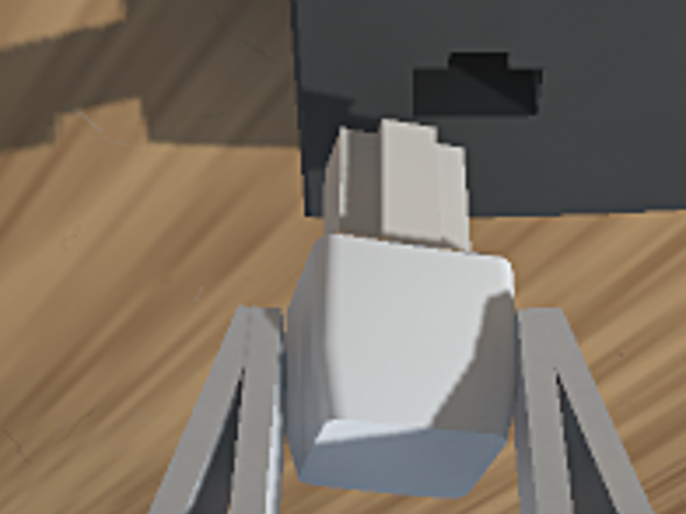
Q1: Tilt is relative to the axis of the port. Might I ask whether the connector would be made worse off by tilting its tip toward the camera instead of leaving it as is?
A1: No
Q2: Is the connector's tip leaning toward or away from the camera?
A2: It's leaning away from the camera.
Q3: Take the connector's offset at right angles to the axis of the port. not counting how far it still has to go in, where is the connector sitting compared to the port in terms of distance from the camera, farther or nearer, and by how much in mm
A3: farther, 2 mm
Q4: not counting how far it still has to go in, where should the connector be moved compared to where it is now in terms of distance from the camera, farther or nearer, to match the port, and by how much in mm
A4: nearer, 2 mm
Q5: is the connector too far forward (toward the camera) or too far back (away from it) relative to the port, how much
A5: too far back, 2 mm
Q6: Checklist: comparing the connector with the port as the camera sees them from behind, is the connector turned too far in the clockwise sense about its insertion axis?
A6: Yes
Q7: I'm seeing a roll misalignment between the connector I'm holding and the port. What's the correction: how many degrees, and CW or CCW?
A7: 15° CCW
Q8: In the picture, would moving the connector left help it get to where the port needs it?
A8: No
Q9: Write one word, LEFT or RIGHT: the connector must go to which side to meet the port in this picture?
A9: RIGHT
